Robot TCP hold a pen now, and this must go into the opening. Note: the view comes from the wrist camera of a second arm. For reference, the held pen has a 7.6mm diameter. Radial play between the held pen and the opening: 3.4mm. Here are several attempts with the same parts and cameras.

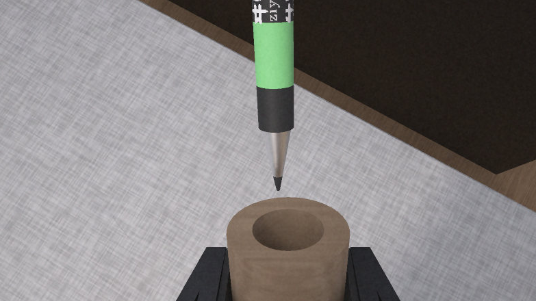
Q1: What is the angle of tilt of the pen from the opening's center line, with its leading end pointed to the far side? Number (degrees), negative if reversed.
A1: -1

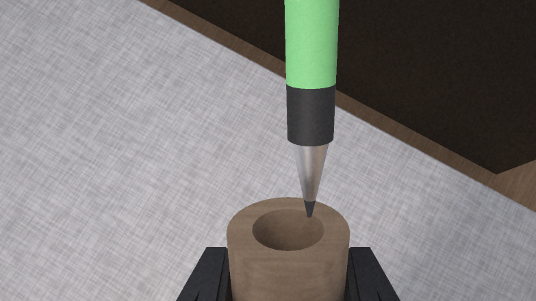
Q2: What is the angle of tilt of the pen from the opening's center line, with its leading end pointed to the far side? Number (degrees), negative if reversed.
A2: 0

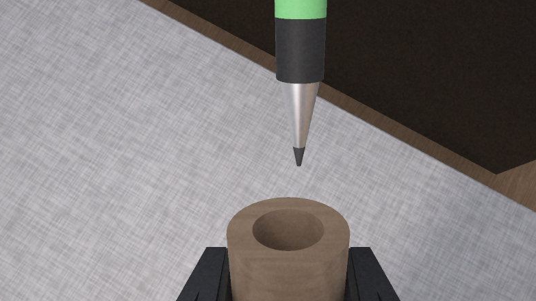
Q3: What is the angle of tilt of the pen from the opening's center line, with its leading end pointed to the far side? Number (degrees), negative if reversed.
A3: 0

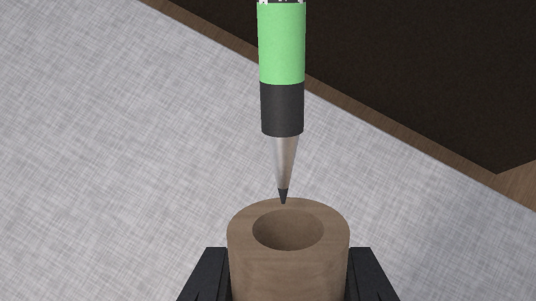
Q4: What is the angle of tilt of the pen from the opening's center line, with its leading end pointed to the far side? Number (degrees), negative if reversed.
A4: 0

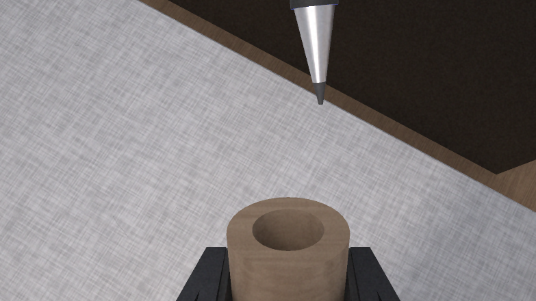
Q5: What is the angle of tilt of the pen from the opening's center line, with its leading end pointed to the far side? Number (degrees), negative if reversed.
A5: -6

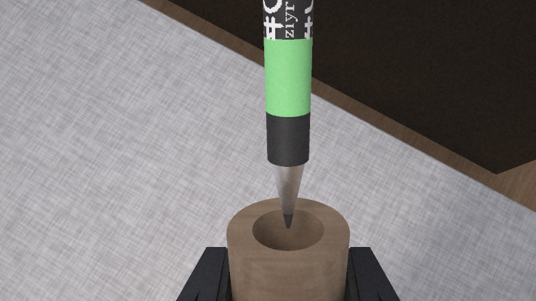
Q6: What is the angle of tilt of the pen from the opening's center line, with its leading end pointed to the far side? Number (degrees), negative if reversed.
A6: 0

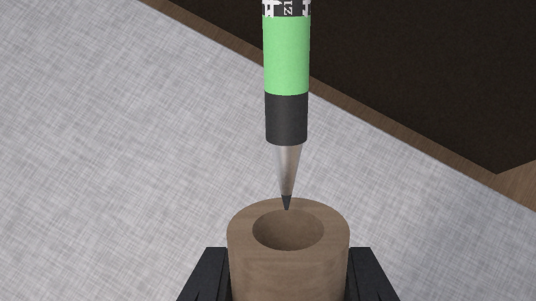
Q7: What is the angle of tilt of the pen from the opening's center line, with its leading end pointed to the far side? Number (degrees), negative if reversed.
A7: 0

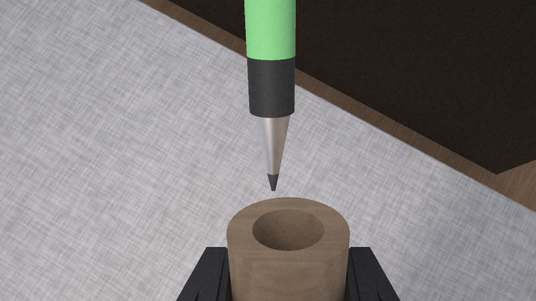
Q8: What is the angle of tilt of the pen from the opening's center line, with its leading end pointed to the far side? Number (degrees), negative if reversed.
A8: 0
